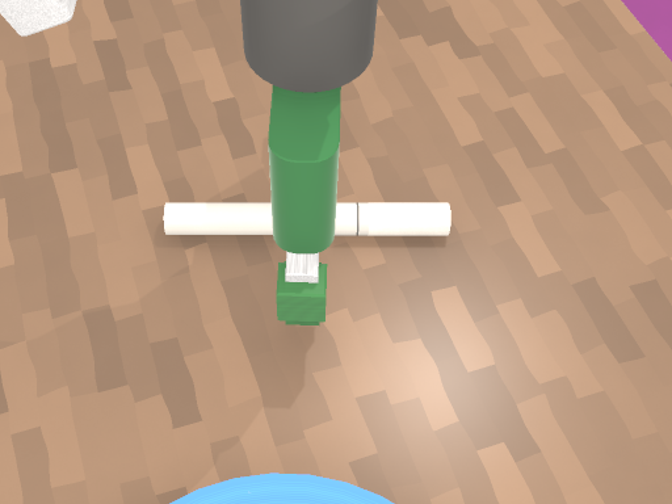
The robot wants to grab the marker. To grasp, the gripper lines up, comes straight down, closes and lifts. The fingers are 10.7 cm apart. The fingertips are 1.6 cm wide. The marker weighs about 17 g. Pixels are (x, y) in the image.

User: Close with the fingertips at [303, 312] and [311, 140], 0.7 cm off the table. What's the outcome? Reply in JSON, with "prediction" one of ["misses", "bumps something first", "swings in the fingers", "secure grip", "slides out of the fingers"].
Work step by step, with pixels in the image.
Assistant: Way in: clear.
The fingers overlap it by 0.9 cm from their tips.
Width at the pads: 1.6 cm
Once gripped, the pads press on it head-on.
Weight: about 17 g
Center of mass: [308, 219], 0.0 cm horizontally from the middle of where it's gripped
The pads can hold that.
Answer: {"prediction": "secure grip"}
